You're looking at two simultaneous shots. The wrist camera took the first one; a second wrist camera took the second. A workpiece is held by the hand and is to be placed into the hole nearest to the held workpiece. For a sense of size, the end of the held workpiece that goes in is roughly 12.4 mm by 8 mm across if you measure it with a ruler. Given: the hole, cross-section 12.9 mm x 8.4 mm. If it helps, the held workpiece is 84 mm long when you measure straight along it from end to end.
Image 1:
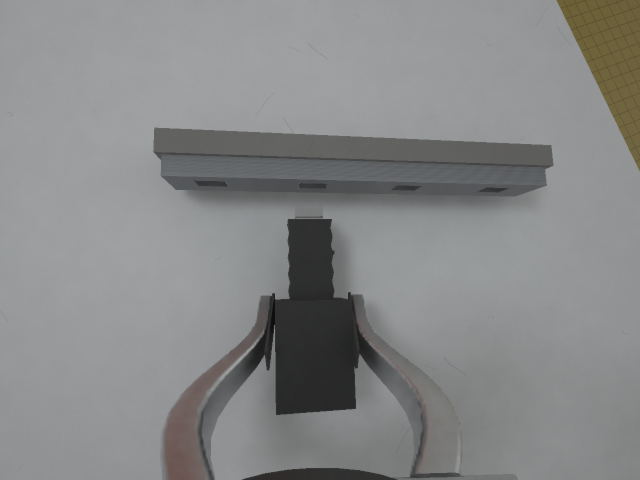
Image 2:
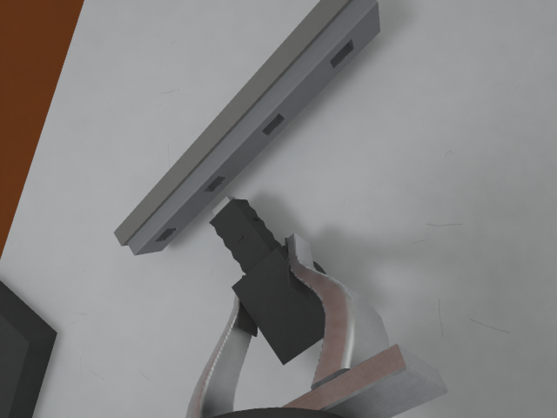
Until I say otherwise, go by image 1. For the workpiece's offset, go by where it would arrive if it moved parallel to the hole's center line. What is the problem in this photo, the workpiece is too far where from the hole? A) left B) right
A
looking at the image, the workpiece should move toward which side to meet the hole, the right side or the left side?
the right side
